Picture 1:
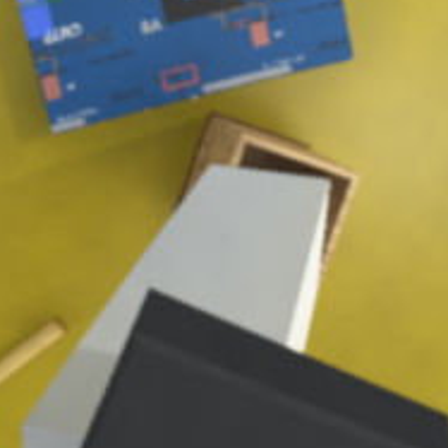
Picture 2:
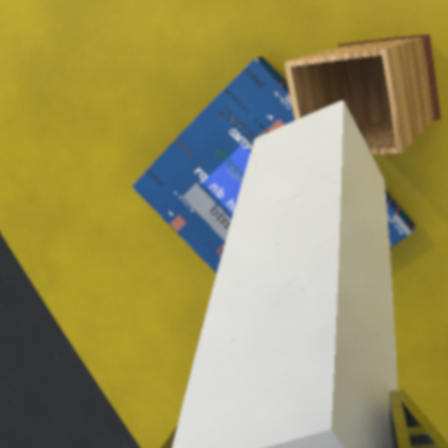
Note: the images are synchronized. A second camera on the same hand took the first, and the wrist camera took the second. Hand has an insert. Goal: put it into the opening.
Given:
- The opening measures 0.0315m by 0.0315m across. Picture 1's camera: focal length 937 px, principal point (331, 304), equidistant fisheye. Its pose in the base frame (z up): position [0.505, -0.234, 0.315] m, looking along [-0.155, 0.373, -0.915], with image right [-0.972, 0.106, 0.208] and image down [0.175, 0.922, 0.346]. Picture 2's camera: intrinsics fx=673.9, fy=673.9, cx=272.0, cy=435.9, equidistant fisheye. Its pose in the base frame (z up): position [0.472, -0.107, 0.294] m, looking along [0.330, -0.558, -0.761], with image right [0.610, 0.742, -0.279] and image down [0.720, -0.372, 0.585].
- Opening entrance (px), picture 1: (280, 215)
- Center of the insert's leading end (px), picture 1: (264, 228)
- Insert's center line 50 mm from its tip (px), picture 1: (228, 312)
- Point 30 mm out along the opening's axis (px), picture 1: (303, 237)
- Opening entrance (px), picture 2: (343, 106)
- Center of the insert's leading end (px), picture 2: (320, 158)
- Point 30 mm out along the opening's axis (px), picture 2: (315, 122)
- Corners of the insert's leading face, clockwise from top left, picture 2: (254, 138), (343, 100), (384, 179), (300, 212)
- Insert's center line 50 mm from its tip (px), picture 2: (312, 252)
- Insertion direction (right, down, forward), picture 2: [0.36, -0.58, 0.73]
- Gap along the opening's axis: 33.1 mm
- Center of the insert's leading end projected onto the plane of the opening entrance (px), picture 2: (350, 136)
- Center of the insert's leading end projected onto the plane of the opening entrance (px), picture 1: (243, 205)

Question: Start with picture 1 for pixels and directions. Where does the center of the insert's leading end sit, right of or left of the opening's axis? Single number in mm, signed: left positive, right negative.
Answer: 10.2

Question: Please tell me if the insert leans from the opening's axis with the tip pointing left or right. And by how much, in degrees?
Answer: Right, 18°

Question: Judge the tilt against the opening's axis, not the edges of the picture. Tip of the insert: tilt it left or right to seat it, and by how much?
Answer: Left by 18°

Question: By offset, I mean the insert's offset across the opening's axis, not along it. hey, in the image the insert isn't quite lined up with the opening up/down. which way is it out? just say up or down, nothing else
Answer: up

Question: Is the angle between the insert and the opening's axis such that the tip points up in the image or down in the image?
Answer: Up

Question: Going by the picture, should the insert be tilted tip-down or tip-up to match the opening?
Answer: tip-down

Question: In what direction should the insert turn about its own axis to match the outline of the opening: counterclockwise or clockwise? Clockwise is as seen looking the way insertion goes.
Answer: Clockwise

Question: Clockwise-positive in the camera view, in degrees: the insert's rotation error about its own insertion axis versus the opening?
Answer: -15°

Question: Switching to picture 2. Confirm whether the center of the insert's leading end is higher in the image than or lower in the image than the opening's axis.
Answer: Lower

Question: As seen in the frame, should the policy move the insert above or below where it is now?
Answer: Above

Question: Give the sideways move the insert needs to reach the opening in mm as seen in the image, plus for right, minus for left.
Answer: -2.8 mm

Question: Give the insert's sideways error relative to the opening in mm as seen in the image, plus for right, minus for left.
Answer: +2.8 mm
